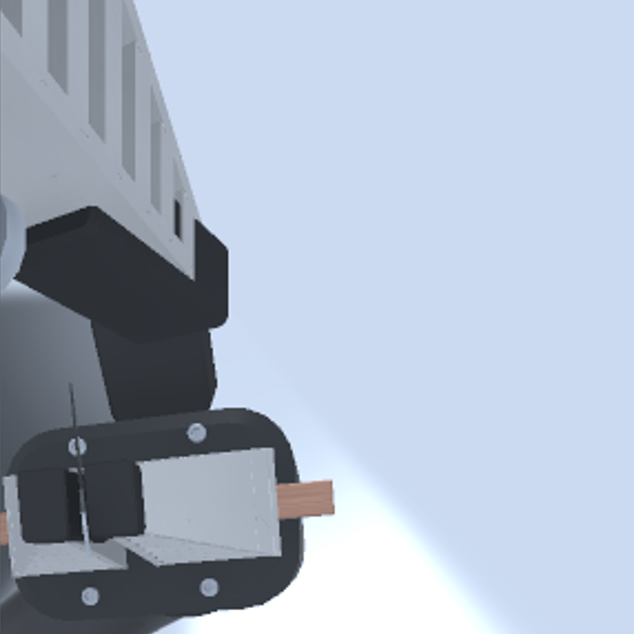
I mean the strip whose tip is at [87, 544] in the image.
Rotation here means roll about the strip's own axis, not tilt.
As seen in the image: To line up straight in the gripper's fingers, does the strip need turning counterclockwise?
Yes
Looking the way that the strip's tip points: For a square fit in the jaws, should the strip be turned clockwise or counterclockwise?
Clockwise
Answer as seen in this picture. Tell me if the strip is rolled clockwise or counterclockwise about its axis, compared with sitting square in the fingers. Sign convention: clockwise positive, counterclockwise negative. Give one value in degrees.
14.0
